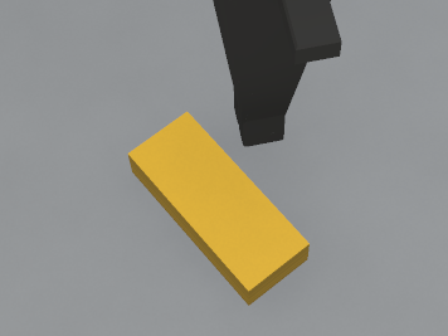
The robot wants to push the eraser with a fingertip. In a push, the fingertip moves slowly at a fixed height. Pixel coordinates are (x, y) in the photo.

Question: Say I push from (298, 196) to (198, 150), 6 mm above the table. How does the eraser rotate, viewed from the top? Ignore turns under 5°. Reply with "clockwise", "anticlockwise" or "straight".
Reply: anticlockwise

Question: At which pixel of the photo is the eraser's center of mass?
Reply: (217, 206)

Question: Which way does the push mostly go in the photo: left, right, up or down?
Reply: left
